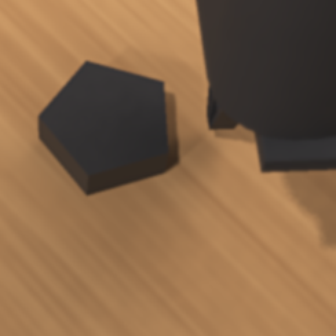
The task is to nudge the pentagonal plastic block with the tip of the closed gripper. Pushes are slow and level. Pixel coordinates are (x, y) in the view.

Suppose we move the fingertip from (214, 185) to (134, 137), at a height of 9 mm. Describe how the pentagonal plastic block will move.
It slides along with almost no turn.
